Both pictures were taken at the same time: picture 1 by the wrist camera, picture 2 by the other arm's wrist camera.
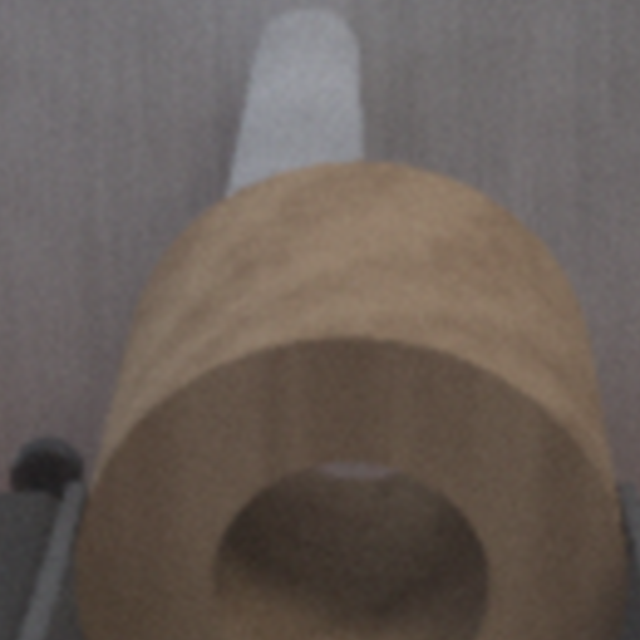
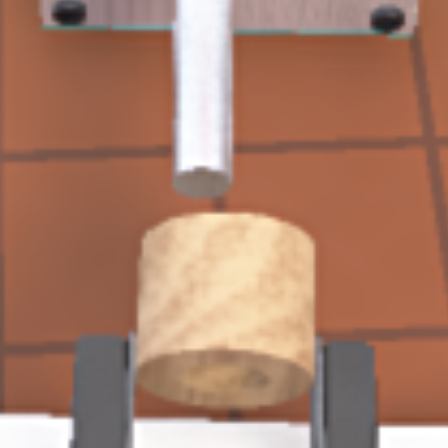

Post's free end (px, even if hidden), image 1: (287, 276)
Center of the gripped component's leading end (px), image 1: (358, 374)
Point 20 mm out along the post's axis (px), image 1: (276, 395)
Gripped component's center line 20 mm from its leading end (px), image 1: (351, 575)
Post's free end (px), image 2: (201, 183)
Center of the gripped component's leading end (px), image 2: (228, 246)
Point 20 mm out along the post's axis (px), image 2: (200, 298)
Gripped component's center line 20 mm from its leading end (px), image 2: (224, 373)
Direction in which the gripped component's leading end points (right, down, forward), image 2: [0.03, -0.89, 0.46]
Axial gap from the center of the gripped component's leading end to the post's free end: 9 mm
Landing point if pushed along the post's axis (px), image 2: (228, 193)
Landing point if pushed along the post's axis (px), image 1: (358, 319)
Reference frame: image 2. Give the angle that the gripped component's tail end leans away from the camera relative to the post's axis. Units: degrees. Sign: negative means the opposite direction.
8
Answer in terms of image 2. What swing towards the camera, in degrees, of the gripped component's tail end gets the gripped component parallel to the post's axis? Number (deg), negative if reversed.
8
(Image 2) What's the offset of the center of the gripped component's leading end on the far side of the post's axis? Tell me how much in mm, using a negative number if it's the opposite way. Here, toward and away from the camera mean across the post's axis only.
3
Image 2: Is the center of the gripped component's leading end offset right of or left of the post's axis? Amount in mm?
Right, 4 mm
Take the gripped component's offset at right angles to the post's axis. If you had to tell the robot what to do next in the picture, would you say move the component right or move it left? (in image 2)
I'd say move it left.
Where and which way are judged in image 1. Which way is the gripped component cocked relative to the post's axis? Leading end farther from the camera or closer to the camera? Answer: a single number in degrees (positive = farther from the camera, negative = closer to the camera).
-8
